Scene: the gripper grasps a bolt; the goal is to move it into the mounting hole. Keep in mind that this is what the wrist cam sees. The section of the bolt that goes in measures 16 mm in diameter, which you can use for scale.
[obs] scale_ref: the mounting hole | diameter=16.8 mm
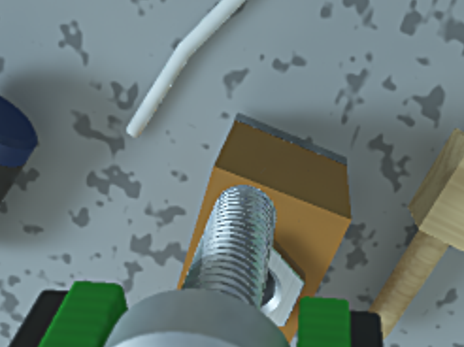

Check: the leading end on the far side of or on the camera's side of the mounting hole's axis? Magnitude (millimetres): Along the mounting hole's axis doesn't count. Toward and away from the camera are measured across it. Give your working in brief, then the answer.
Leading end at x=245, y=213, mounting hole at x=247, y=289
Gap along the axis ≈ 11.3 mm
Pushed straight in, it lands at x=250, y=195
Its miss has a component of 91.8 px towards the camera
Scale that way ≈ 3.07 px/mm
Offset = 91.8 / 3.07 = 29.9 mm
Answer: 29.9 mm to the camera's side
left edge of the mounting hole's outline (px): x=220, y=283
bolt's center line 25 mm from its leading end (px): x=231, y=263
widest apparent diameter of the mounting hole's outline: 55 px
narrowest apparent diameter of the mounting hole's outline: 46 px
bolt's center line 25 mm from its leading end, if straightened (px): x=231, y=263
